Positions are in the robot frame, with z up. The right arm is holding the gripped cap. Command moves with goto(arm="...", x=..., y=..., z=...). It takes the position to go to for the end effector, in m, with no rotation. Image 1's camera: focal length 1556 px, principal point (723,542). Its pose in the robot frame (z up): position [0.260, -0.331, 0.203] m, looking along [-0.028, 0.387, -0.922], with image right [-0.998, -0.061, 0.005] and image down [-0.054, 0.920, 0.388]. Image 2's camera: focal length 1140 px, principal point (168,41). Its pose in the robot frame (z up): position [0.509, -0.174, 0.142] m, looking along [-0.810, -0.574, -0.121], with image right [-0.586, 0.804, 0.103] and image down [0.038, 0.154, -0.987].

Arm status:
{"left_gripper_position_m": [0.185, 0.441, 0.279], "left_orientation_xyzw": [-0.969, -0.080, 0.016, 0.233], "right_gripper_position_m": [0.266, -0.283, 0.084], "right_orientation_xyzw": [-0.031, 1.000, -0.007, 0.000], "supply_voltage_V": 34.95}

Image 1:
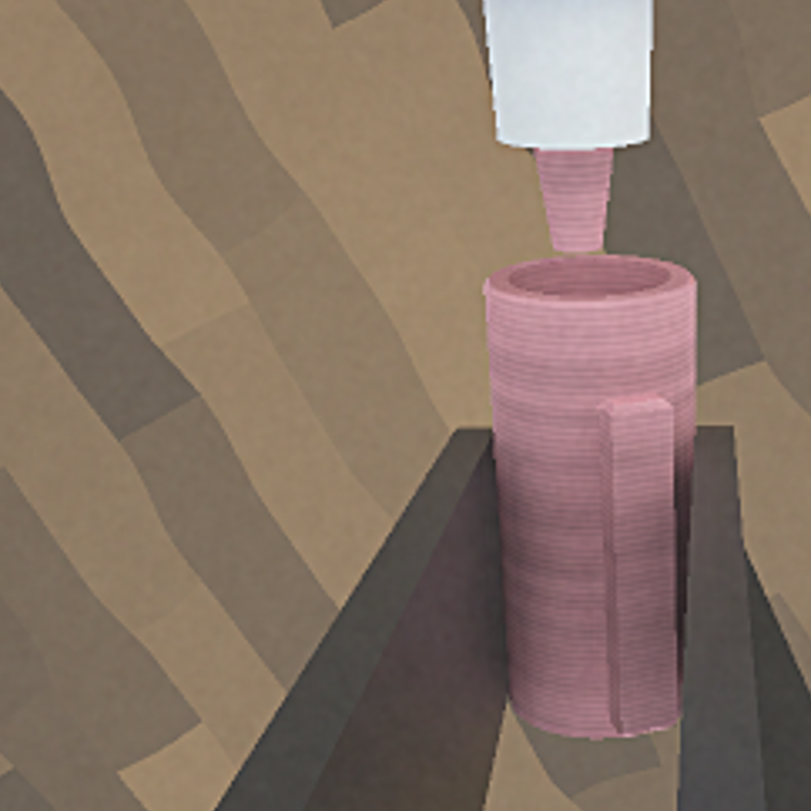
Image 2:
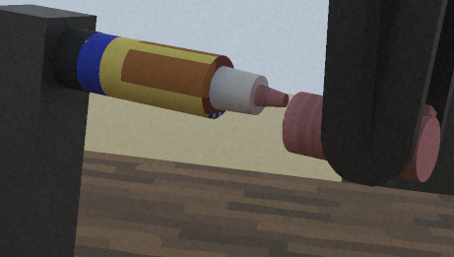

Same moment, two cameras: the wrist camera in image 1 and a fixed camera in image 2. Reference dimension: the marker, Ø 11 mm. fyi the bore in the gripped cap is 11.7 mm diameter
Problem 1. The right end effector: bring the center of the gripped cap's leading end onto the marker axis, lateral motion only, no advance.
goto(arm="right", x=0.266, y=-0.283, z=0.089)
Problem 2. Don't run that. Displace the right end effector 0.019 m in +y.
goto(arm="right", x=0.266, y=-0.264, z=0.084)
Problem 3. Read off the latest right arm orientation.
[-0.031, 1.000, -0.007, 0.000]
